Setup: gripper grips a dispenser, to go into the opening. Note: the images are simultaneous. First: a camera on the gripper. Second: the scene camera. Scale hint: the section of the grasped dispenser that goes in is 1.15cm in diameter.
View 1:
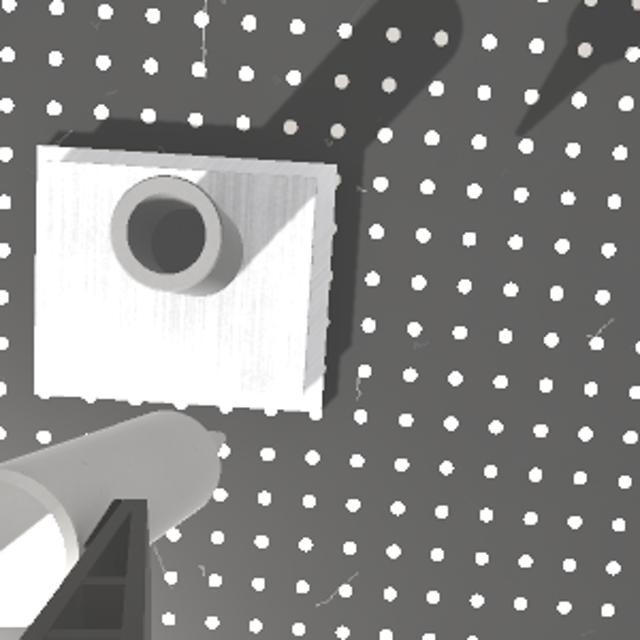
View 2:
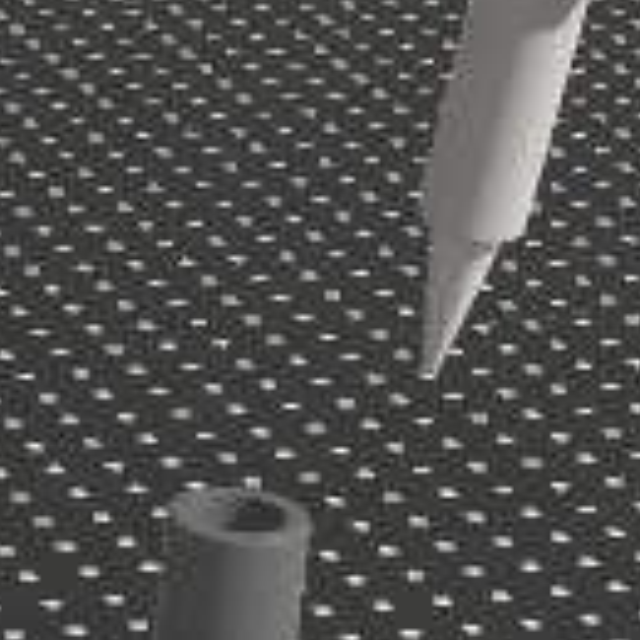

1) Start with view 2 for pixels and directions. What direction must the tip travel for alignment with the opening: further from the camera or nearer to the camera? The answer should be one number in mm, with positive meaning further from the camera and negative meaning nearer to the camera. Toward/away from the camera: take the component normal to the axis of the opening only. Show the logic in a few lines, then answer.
Tip at [429, 371], opening at [238, 513]
Gap along the axis ≈ 15.2 mm
Pushed straight in, it lands at [416, 463]
Its miss has a component of 69.7 px further from the camera
Scale that way ≈ 2.41 px/mm
Offset = 69.7 / 2.41 = 28.9 mm
=> -28.9

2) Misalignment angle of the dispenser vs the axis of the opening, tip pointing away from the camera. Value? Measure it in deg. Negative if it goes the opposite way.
8

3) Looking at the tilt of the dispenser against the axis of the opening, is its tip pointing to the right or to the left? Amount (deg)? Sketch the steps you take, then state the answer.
Tip at [429, 371]
50 mm back along its center line: [507, 78]
If it were straight, that would be at [471, 54]
The difference has a component of 38.2 px to the right
At about 6.79 px/mm, that's 38.2 / 6.79 = 5.6 mm
Its tail end leans asin(5.6 / 50) = 6° that way, so its tip points to the left
=> 6 degrees left

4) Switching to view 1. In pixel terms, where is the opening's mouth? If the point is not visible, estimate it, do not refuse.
[166, 233]

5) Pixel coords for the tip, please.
[219, 438]

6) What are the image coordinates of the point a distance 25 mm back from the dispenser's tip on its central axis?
[173, 462]

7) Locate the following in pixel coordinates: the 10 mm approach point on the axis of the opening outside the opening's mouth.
[157, 229]

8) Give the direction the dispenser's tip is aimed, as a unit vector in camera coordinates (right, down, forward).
[0.19, -0.18, 0.97]

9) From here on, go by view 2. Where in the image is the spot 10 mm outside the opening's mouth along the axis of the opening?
[245, 451]

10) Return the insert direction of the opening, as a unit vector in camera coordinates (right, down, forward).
[-0.07, 0.88, 0.47]

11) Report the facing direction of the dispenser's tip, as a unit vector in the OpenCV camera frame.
[-0.16, 0.78, 0.60]

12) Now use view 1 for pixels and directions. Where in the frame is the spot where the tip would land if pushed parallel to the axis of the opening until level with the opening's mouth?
[228, 428]
